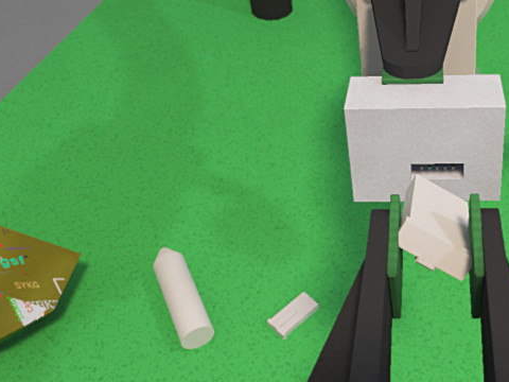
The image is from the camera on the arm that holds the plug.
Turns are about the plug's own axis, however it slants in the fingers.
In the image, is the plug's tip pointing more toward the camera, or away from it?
Away

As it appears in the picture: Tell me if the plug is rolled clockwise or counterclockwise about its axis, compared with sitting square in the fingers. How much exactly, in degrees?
31.0 degrees clockwise
